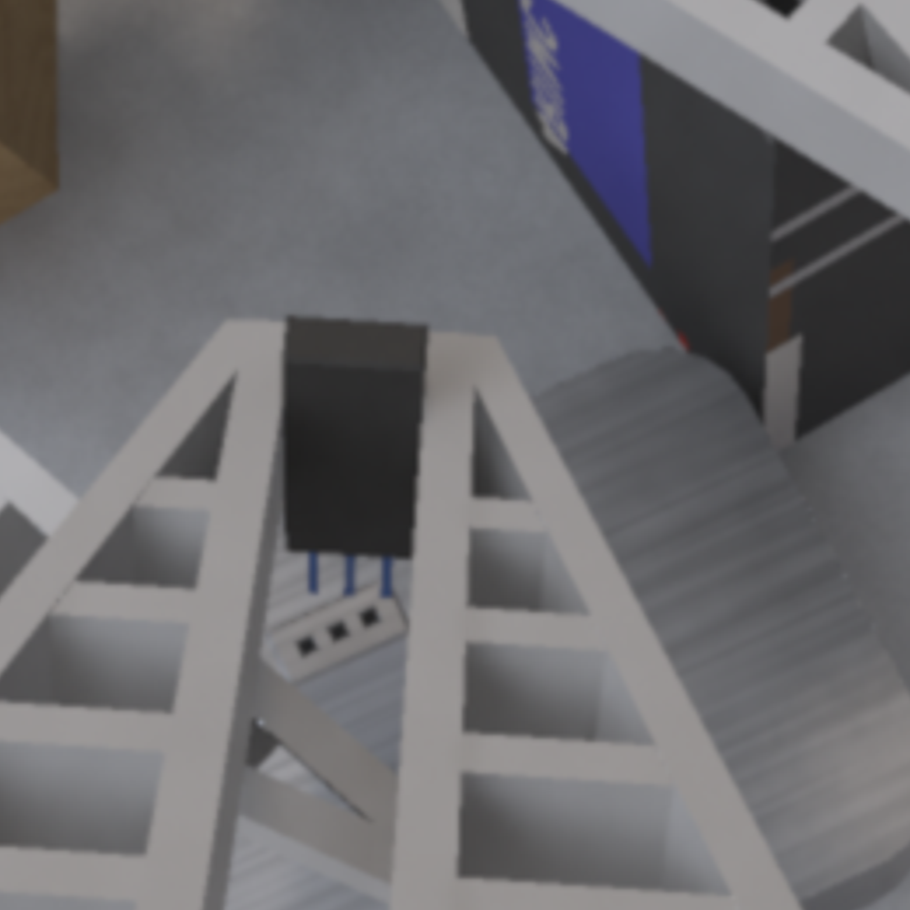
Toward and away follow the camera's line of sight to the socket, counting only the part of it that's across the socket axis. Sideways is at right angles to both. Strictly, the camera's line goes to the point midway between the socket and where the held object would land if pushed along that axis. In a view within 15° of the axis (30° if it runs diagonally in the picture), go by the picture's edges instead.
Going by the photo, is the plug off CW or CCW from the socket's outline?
It's off 26° CW.
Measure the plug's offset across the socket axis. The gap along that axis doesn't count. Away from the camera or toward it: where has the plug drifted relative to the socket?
Toward it
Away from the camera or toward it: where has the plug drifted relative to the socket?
Toward it
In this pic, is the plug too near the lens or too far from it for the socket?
Too near
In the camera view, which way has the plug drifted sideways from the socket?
To the right
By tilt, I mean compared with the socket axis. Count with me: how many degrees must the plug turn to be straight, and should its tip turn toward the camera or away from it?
8 degrees, away from the camera.
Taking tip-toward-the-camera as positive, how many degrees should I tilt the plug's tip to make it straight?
-8 degrees
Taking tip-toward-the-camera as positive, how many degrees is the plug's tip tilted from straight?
8 degrees
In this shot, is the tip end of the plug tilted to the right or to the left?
It's tilted to the left.
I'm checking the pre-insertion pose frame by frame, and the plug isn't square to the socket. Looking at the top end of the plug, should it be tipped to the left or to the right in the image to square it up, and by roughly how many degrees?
To the left, about 13°
